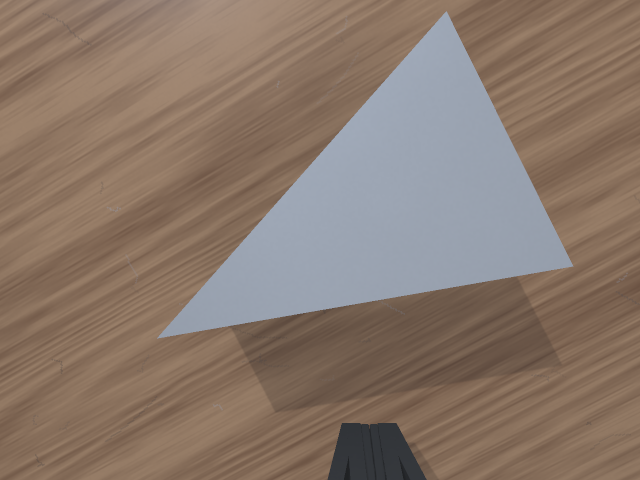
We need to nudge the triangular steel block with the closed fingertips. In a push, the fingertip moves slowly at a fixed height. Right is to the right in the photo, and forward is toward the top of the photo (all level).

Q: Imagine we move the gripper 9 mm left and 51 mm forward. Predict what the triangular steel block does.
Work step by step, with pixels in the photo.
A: The push goes from [368, 437] to [334, 235].
In the photo, it goes mostly up.
The center of mass is at [376, 205].
The push's line passes left of the center of mass.
Pushing up, left of the center of mass, turns it clockwise.
Answer: It slides, and turns clockwise by about 15° (seen from above).
